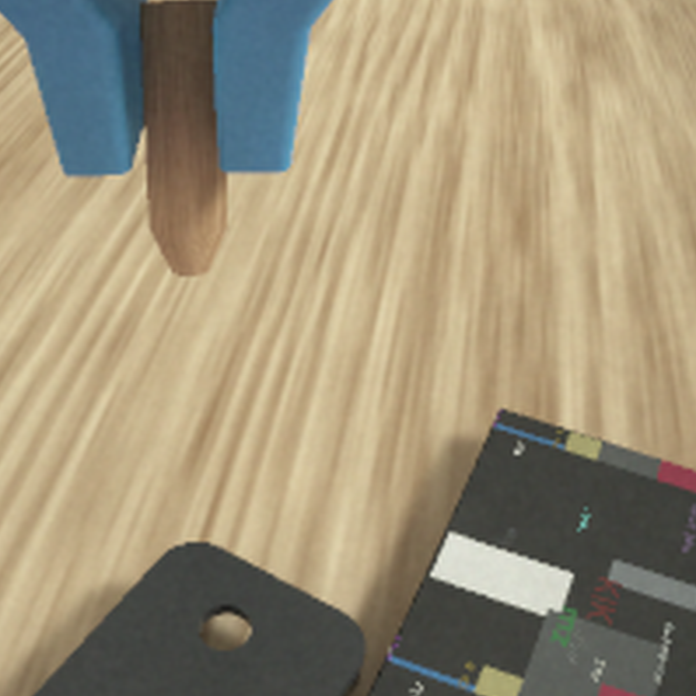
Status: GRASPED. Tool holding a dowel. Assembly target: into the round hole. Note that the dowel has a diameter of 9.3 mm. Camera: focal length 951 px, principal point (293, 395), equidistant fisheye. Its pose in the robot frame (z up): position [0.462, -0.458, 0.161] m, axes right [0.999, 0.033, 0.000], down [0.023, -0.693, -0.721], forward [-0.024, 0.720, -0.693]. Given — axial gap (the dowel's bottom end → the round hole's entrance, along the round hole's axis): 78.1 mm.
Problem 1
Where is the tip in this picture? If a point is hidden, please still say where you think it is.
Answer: (190, 270)

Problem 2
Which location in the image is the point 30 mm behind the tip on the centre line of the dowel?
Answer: (181, 16)

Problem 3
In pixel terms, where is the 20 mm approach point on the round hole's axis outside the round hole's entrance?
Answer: (218, 562)

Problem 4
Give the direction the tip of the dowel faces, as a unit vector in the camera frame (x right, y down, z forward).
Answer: [0.01, 0.91, 0.41]

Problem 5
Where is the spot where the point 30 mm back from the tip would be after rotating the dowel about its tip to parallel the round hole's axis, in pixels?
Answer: (172, 35)

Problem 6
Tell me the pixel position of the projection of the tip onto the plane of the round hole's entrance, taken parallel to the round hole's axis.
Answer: (225, 626)

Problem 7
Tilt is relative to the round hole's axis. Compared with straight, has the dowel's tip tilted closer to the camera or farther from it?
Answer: Closer to the camera.

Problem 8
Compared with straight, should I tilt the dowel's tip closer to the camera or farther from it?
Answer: Farther from the camera.

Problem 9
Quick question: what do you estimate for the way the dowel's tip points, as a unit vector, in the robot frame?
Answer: [0.02, -0.33, -0.94]

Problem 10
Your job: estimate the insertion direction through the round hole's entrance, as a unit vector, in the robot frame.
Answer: [0.00, 0.00, -1.00]

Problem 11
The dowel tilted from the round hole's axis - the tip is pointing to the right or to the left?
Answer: Left

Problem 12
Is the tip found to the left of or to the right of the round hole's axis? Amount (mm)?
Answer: 0 mm

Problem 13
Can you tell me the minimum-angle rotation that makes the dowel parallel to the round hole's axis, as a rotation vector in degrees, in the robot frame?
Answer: [19, 1, 0]
